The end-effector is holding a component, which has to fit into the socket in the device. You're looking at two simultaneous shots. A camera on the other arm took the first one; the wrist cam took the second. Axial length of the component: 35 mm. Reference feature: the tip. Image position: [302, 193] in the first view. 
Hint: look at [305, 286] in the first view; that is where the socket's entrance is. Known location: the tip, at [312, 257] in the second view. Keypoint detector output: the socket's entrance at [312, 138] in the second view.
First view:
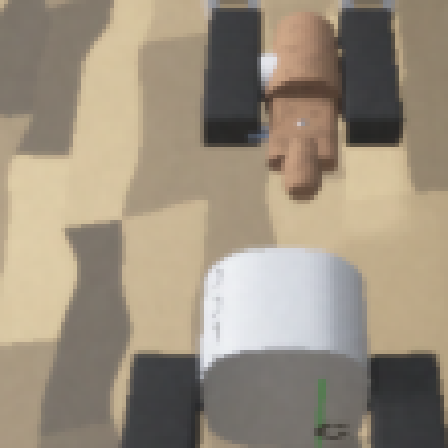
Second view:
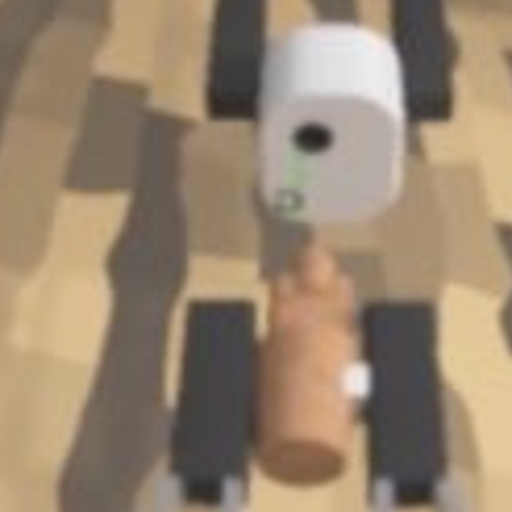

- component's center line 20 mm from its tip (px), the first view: [304, 98]
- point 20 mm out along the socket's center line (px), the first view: [303, 177]
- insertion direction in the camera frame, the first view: [0.00, 0.61, -0.79]
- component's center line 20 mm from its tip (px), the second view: [306, 366]
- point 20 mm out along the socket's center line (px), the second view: [311, 233]
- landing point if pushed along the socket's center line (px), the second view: [313, 159]
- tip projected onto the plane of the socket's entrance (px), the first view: [303, 303]
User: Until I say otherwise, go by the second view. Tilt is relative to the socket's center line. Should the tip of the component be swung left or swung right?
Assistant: It should be swung left.
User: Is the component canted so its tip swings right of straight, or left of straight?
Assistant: Right
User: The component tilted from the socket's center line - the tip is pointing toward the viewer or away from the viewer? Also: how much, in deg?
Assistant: 2.2 degrees away
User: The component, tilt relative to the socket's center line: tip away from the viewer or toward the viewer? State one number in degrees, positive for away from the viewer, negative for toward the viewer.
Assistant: 2.2
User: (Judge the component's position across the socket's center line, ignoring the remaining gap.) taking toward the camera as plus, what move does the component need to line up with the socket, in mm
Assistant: +4 mm
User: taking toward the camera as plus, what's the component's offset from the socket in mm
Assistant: -4 mm
